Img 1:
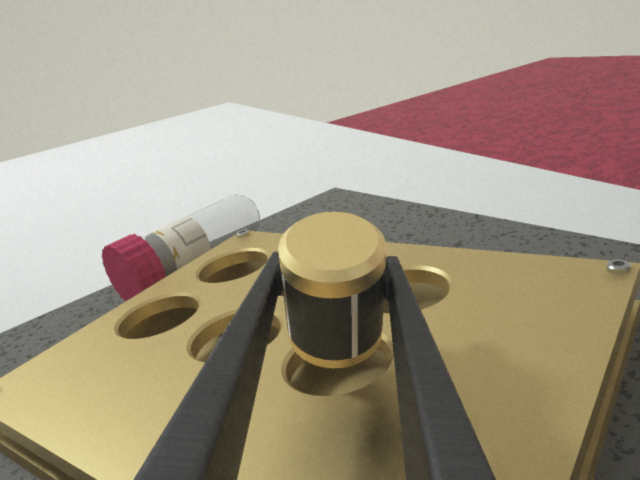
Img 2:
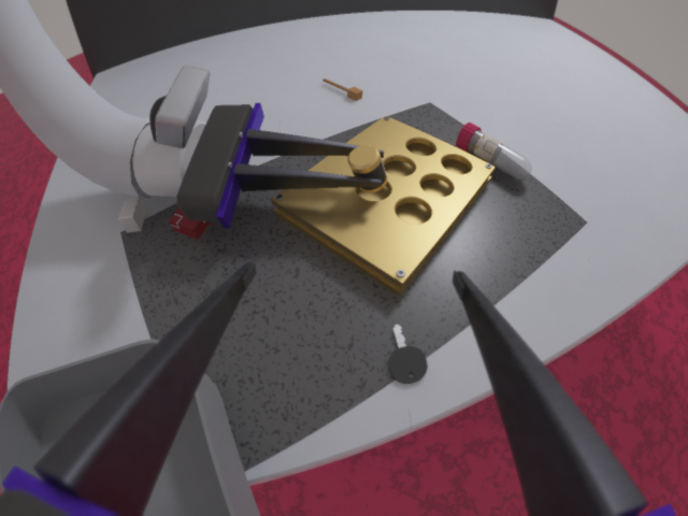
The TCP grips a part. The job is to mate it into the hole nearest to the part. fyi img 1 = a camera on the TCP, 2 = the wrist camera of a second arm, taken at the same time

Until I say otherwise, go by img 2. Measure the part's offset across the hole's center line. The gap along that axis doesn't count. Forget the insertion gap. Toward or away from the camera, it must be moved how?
Away from the camera

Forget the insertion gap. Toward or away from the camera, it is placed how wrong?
Too much toward the camera

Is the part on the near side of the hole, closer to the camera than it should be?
Yes

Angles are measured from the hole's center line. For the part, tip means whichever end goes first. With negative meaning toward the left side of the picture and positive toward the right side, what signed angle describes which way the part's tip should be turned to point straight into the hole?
-16°

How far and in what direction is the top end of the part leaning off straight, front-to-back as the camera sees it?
10° toward the camera

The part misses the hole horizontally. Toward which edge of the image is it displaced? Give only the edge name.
left

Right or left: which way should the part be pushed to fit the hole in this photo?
It should be pushed to the right.

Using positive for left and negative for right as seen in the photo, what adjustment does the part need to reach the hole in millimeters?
-0.9 mm
